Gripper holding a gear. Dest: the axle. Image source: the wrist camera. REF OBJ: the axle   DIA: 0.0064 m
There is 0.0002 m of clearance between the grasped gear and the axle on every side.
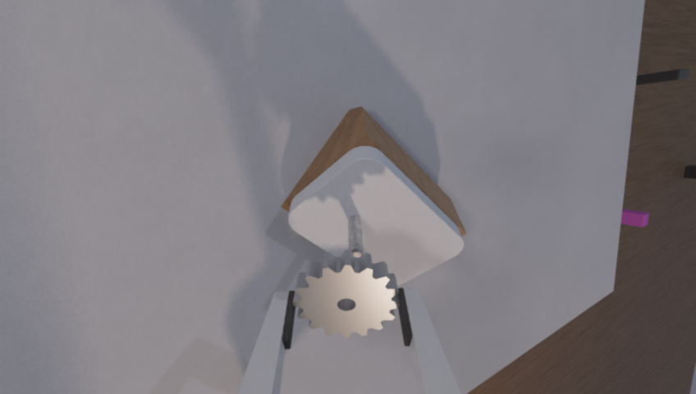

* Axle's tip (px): [356, 255]
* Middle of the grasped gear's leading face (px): [346, 288]
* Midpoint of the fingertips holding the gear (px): [346, 293]
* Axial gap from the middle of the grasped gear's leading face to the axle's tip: 1.84 cm
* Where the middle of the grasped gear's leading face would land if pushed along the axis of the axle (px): [345, 251]
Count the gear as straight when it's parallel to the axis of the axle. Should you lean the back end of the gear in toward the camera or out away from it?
away
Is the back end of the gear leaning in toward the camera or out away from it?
toward
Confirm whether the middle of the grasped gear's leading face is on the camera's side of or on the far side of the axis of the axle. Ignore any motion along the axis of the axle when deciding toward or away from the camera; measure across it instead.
Camera's side
